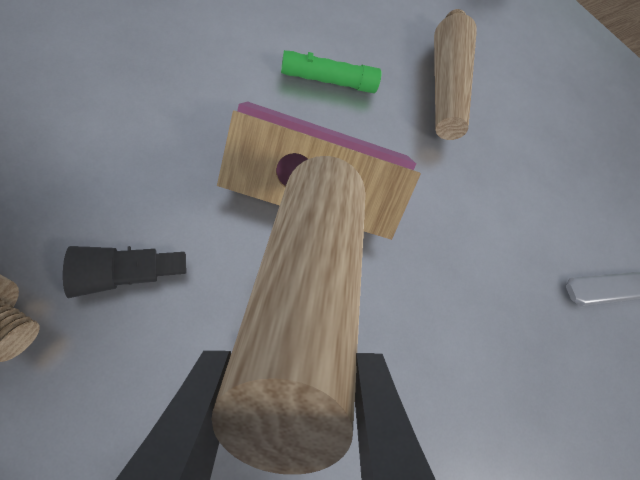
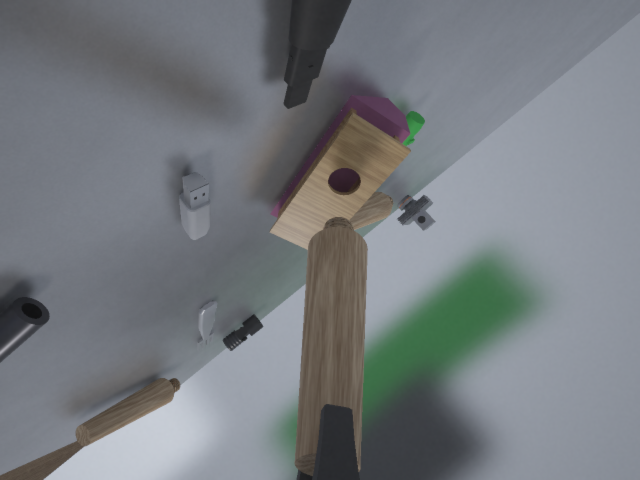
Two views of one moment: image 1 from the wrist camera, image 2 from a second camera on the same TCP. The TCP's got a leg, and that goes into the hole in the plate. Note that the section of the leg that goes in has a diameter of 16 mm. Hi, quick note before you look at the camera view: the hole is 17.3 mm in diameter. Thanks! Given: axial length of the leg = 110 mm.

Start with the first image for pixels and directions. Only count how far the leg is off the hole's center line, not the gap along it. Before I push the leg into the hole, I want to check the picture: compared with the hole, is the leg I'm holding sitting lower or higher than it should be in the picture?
higher
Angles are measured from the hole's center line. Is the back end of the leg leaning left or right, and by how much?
Left, 4°
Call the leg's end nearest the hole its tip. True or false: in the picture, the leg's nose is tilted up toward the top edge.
True
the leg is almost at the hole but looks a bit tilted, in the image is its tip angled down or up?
its tip is angled up.
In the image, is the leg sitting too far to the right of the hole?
Yes
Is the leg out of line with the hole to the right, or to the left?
right
